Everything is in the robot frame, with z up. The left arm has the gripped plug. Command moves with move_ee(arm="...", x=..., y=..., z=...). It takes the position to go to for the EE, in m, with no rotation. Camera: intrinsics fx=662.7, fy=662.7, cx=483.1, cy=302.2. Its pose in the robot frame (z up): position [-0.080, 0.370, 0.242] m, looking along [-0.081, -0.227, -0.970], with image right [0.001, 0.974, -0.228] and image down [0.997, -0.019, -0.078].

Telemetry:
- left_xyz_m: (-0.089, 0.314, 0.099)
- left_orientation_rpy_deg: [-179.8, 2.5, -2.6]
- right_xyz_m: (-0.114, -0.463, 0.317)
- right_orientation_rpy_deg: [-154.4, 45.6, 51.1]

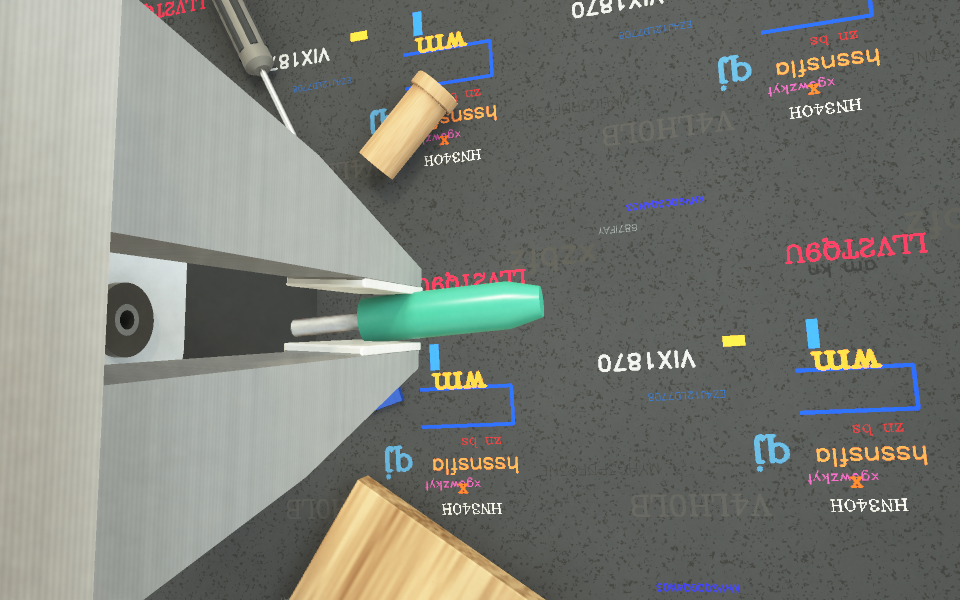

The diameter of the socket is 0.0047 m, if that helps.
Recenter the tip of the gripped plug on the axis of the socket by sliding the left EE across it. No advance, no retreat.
move_ee(arm="left", x=-0.091, y=0.314, z=0.100)
